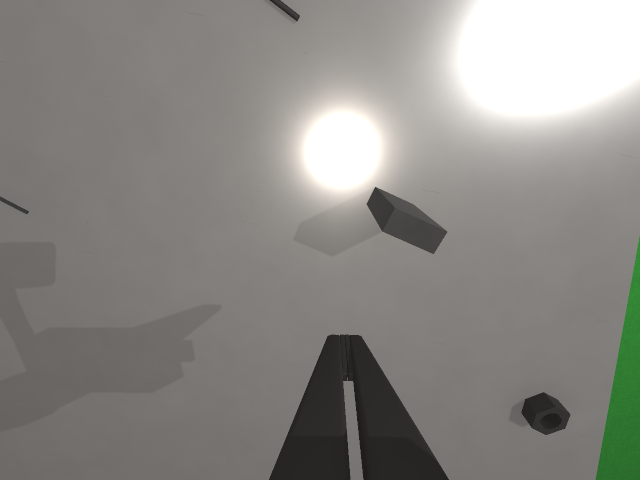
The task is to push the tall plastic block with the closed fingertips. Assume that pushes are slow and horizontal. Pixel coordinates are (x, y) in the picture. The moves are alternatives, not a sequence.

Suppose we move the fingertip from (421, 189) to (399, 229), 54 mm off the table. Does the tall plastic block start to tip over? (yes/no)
yes

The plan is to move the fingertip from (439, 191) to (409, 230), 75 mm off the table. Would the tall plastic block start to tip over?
Yes.

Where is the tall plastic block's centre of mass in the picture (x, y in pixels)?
(400, 215)
